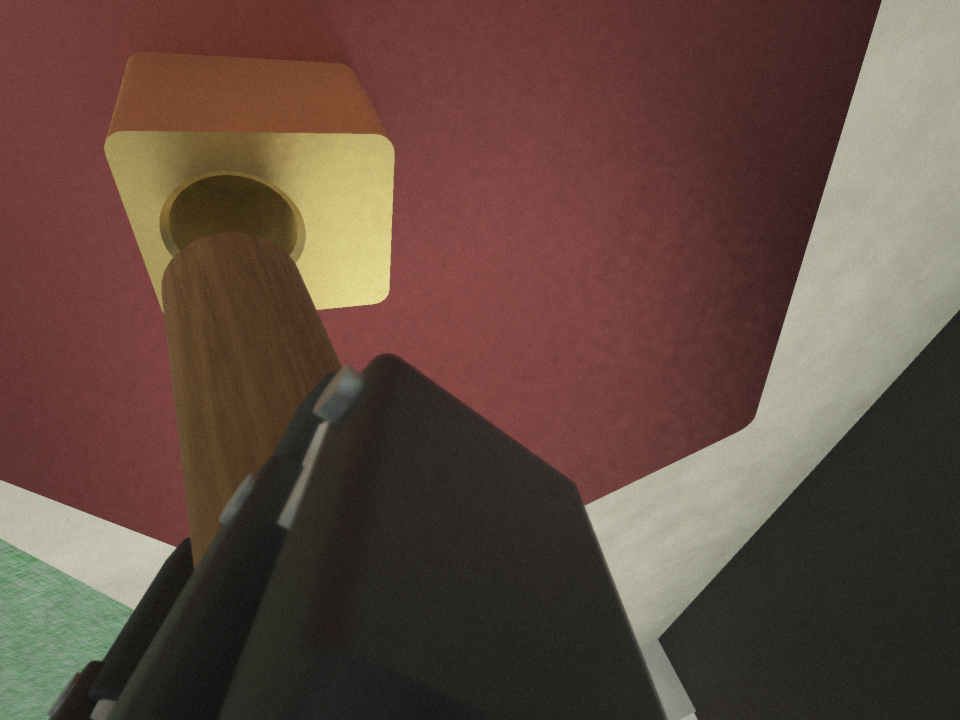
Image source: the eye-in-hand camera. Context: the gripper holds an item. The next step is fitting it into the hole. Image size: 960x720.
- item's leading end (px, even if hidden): (235, 286)
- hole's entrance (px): (236, 234)
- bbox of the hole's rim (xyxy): [168, 179, 298, 281]
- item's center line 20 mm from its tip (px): (250, 340)
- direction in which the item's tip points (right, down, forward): [-0.46, -0.63, 0.63]
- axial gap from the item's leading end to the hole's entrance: 18.7 mm
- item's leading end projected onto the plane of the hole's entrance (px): (232, 240)
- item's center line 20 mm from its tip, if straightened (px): (238, 348)
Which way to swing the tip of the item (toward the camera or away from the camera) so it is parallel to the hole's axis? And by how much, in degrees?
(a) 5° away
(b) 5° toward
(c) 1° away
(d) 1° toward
b
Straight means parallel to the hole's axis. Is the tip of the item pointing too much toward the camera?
No
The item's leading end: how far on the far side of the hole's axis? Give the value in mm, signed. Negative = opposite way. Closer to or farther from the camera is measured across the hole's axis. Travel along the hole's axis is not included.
1.9
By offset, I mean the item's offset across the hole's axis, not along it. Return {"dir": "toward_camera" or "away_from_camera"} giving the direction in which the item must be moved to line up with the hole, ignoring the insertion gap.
{"dir": "toward_camera"}
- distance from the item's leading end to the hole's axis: 2.3 mm
